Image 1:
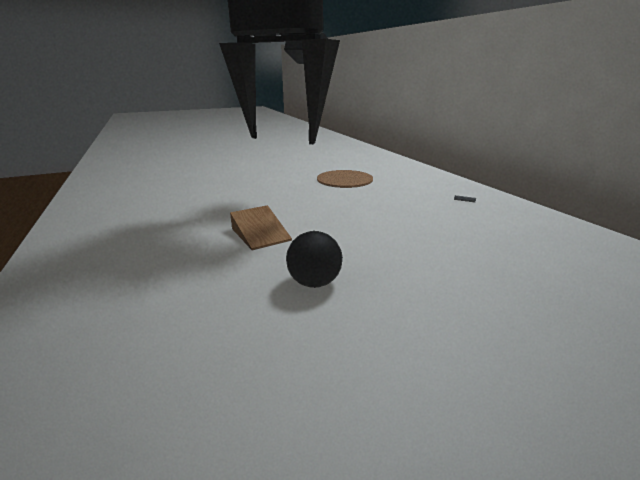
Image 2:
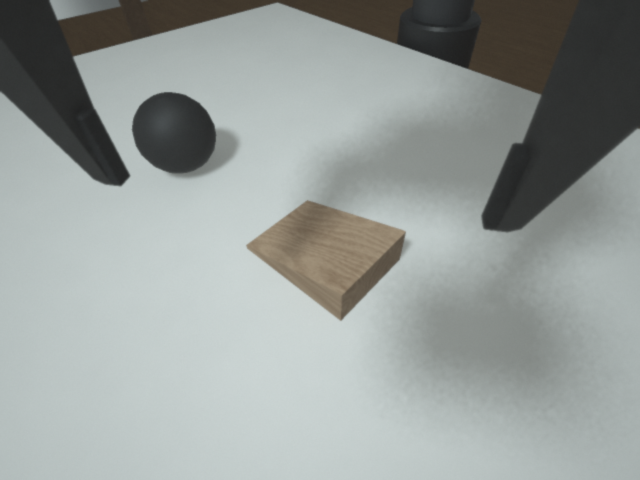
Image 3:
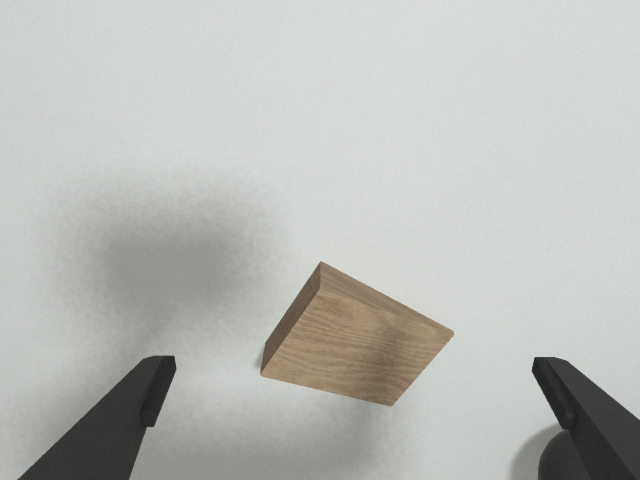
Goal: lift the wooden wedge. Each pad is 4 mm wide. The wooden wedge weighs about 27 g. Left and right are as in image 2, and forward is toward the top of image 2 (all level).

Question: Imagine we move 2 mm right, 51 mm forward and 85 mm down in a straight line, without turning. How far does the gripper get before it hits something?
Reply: All the way
